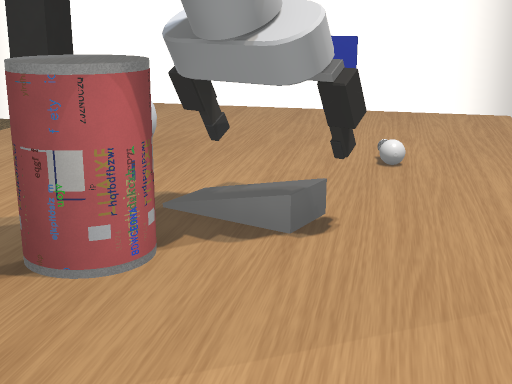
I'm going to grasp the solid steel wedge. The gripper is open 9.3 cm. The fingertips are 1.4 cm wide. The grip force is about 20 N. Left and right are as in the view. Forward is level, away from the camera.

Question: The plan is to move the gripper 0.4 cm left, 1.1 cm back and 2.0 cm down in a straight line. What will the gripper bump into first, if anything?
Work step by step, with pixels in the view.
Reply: Path of the gripper's tip: (278, 141) to (272, 174)
Height above the table: 4.9 cm to 2.9 cm
Nothing is in the way.
Answer: Nothing
